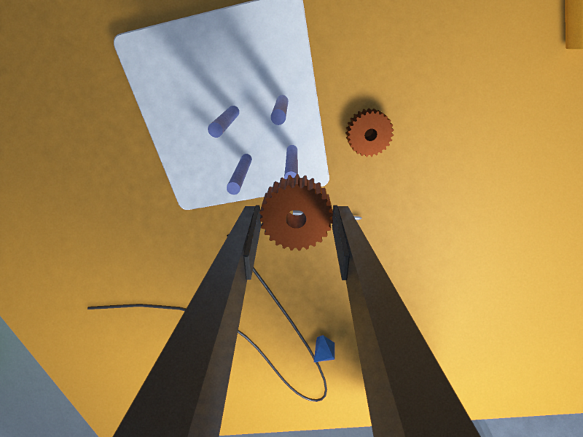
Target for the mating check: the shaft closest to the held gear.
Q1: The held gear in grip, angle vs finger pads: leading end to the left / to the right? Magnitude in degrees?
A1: 1 degree right
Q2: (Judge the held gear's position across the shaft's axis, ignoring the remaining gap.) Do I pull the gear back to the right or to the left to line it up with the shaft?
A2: left
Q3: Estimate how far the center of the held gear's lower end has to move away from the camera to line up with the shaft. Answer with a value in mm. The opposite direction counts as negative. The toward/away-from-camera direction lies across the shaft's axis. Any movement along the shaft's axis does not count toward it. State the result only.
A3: 0
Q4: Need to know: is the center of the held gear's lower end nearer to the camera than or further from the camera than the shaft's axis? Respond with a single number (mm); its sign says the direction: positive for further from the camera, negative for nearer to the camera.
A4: 0
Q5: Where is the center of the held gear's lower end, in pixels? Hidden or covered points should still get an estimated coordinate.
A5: [296, 206]
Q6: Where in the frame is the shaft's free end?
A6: [291, 178]
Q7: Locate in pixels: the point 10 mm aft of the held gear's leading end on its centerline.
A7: [296, 216]
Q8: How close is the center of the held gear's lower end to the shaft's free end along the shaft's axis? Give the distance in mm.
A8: 36 mm
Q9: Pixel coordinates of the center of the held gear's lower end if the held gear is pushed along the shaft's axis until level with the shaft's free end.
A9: [296, 177]
